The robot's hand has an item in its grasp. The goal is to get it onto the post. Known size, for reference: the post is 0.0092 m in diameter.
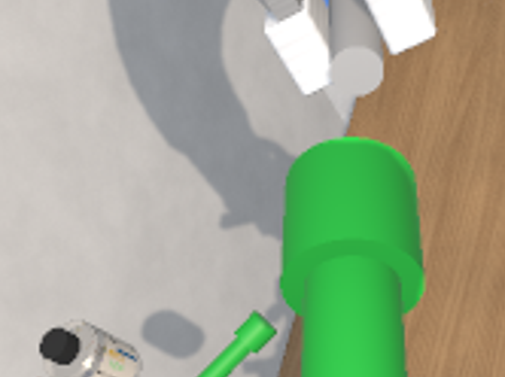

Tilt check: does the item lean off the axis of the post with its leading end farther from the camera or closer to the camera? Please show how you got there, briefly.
If it were straight, the item would be seen about 41° from end-on
It's seen about 44° from end-on
Its rear end leans 44 - 41 = 3° farther from the camera, so its leading end points closer to the camera
Final answer: closer
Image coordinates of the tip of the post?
(356, 72)
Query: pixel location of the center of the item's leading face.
(350, 187)
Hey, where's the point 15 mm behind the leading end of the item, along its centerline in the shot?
(352, 268)
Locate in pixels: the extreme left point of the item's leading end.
(285, 190)
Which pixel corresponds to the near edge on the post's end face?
(356, 46)
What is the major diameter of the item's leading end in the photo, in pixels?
130
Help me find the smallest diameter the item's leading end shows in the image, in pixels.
96
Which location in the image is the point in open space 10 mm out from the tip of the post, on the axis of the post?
(358, 108)
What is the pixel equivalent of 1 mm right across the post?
5.9
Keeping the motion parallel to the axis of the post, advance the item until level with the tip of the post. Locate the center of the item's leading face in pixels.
(347, 70)
